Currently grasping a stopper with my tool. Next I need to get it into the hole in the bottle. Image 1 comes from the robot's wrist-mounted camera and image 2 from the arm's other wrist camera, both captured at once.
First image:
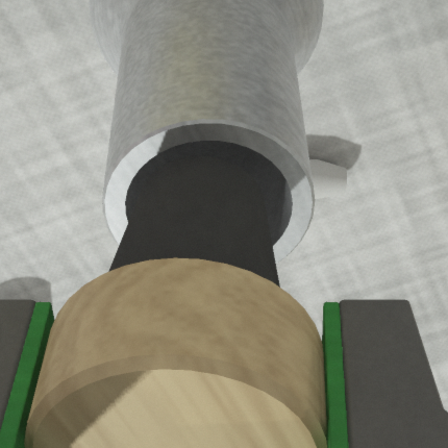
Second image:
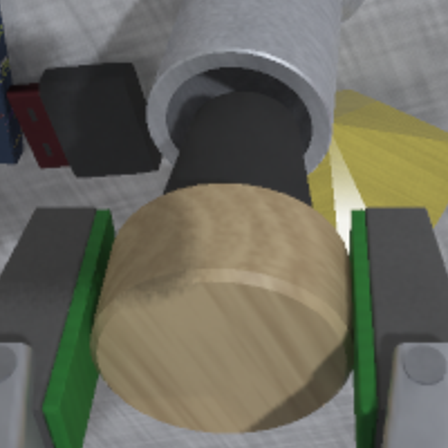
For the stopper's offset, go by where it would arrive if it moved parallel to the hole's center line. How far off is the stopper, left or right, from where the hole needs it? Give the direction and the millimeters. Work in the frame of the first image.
1 mm left
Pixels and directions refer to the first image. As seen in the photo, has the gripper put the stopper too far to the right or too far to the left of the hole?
It has put it too far to the left.
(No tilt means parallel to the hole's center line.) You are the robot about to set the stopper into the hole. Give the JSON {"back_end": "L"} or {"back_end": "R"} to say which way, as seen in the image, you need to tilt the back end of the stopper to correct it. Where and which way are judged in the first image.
{"back_end": "R"}
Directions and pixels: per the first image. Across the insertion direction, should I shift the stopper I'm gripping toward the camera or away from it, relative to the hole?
I should shift it away from the camera.
